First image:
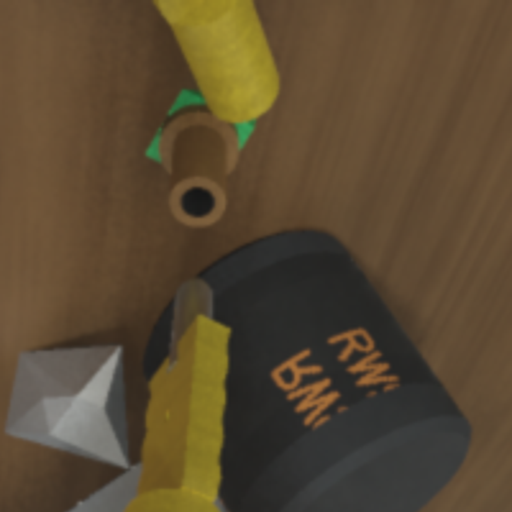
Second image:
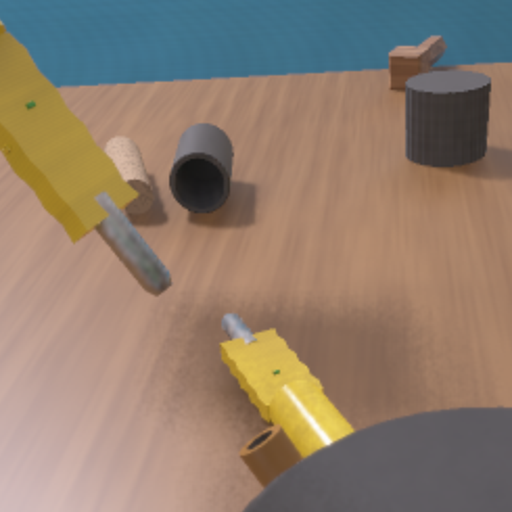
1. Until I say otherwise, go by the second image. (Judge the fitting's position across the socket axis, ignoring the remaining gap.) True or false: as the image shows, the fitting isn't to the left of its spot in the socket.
True

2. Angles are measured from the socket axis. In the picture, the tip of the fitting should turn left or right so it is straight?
left

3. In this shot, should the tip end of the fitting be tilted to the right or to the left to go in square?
It should be tilted to the left.

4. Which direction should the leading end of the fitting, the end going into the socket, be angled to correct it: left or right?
left

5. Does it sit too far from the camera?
Yes.

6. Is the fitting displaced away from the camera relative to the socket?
Yes
